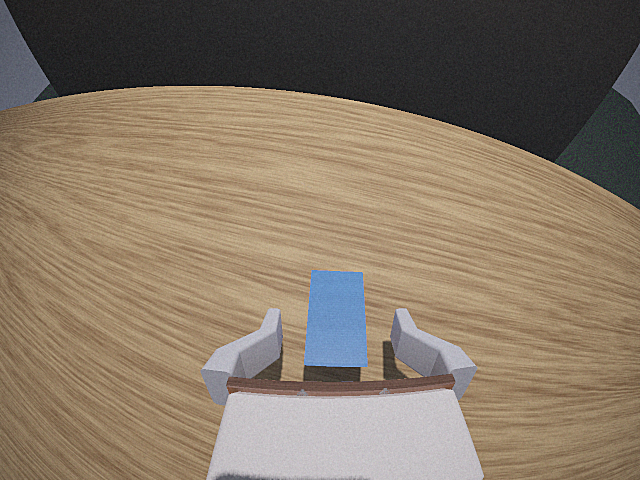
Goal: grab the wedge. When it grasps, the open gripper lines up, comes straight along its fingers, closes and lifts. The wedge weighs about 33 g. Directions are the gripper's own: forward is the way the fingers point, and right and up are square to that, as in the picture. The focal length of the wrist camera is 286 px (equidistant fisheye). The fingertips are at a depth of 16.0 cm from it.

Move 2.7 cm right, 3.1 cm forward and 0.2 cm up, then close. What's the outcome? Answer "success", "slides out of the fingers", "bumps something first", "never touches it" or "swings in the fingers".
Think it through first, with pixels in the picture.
Open fingertips: (326, 291) and (420, 290)
Their height above the table: 1.2 cm
Way in: a finger hits the wedge at (317, 330).
Answer: bumps something first
